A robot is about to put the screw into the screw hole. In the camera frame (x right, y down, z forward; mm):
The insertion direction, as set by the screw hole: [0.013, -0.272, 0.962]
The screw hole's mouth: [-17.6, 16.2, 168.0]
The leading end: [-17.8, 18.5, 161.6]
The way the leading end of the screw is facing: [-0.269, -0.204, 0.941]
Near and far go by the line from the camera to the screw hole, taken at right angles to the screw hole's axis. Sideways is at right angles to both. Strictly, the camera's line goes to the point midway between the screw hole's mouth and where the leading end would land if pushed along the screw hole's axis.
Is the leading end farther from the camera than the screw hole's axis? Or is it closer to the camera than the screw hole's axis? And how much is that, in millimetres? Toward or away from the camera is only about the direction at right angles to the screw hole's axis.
farther, 1 mm

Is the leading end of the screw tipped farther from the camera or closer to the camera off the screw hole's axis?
farther

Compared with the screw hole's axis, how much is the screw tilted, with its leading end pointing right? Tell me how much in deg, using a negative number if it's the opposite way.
-15
